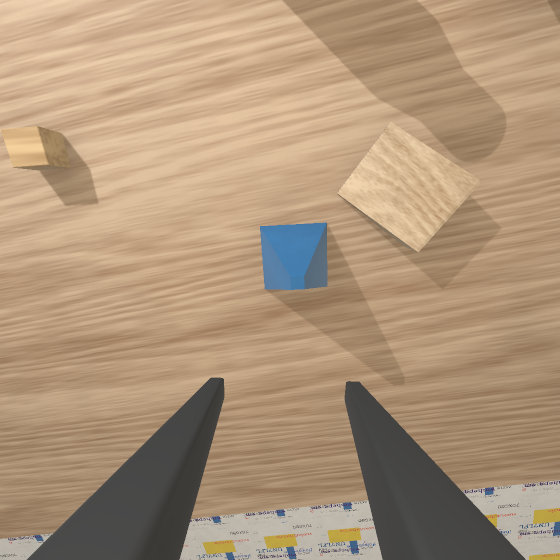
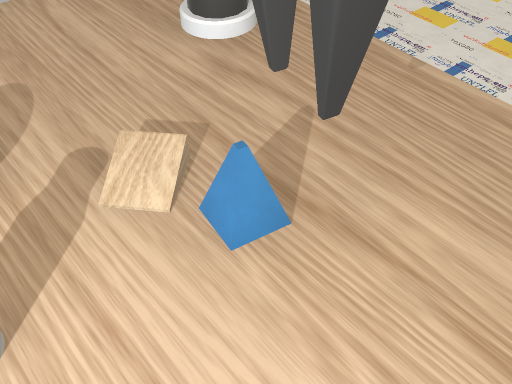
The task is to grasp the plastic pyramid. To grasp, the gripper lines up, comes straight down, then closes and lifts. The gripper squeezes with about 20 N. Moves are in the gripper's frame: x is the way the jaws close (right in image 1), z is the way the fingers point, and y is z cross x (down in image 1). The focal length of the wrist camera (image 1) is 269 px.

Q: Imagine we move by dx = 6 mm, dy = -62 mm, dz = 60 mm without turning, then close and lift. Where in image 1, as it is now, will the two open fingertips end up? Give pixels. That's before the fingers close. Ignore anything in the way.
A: (249, 243) and (343, 245)

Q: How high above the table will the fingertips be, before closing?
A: 42 mm

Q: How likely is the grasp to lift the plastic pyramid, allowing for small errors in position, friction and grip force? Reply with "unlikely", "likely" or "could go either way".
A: unlikely

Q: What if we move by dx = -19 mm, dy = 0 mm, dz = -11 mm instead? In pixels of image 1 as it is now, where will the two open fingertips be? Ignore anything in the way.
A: (176, 401) and (307, 405)

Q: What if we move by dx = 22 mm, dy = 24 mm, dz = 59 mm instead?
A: (274, 361) and (356, 363)

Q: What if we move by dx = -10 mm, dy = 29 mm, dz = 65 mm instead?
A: (232, 361) and (311, 363)

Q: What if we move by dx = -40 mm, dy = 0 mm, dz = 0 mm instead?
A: (144, 384) and (264, 388)
